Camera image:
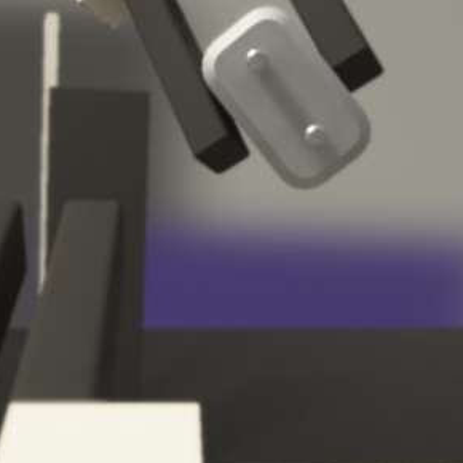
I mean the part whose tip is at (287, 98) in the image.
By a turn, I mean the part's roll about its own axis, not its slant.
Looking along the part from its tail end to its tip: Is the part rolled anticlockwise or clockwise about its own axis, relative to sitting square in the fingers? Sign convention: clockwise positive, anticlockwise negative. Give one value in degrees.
6

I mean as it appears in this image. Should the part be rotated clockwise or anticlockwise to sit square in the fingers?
Clockwise

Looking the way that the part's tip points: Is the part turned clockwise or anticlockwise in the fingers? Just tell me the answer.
Clockwise

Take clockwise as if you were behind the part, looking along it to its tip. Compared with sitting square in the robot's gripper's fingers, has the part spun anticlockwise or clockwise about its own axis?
Clockwise
